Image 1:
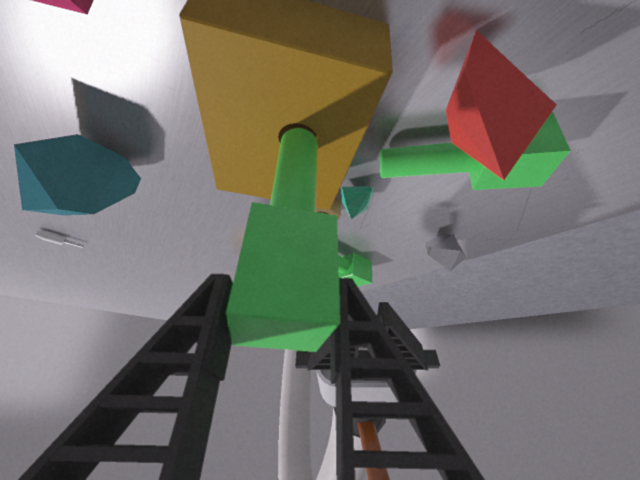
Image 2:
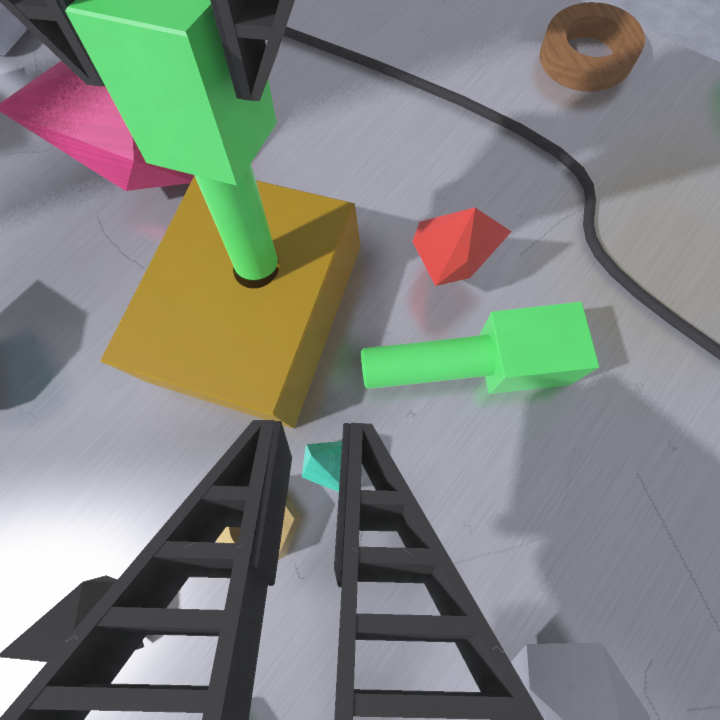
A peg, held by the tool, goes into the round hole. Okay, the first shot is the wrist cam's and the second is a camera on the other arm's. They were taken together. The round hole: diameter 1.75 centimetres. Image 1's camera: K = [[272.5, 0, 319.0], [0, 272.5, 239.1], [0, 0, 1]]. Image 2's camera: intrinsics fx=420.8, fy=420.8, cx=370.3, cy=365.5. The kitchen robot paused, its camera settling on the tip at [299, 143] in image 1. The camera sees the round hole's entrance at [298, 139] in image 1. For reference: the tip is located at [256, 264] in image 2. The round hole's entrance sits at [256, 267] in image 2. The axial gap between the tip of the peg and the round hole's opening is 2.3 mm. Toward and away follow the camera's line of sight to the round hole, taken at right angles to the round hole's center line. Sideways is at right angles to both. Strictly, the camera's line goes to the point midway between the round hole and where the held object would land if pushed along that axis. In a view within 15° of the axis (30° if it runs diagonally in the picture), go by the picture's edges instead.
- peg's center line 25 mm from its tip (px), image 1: [295, 183]
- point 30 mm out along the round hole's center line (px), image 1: [289, 196]
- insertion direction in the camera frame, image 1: [0.08, -0.89, 0.45]
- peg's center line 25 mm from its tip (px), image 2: [238, 212]
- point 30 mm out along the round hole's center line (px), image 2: [225, 216]
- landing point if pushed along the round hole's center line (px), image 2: [258, 267]
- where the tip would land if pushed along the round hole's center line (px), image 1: [300, 139]
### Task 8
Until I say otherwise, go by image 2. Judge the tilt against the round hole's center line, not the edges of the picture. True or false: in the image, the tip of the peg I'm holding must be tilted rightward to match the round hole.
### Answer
True
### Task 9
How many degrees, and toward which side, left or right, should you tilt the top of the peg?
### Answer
8 degrees, left
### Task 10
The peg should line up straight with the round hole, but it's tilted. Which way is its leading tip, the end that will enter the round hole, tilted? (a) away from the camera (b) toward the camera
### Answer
b
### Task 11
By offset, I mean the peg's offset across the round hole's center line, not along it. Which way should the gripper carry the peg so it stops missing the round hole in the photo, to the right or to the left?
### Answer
It should carry it to the left.
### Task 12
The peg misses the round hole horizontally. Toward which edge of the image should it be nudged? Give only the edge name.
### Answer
left
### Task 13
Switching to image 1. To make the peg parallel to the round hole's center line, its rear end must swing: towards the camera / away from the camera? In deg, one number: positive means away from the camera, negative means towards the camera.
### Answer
10
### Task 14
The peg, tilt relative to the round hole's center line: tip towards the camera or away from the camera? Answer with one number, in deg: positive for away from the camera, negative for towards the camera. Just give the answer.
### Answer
10
